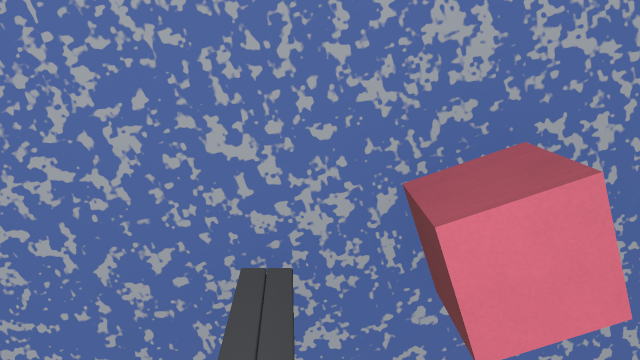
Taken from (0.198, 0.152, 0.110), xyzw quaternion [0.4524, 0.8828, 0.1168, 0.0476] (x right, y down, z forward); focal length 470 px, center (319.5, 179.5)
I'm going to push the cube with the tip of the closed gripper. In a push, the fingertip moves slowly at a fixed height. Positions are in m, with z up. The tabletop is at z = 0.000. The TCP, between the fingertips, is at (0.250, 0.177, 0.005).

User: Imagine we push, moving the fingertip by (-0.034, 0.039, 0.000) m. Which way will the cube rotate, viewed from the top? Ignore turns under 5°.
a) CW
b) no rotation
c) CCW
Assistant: c

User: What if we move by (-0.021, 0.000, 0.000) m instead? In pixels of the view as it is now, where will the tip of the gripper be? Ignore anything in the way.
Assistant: (318, 232)
